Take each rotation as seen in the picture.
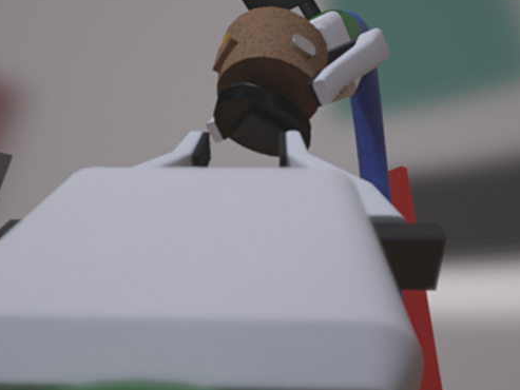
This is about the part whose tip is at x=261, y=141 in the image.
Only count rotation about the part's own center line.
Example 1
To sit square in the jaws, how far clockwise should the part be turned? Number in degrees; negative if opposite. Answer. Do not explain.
23.3
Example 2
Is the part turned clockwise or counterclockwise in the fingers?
counterclockwise
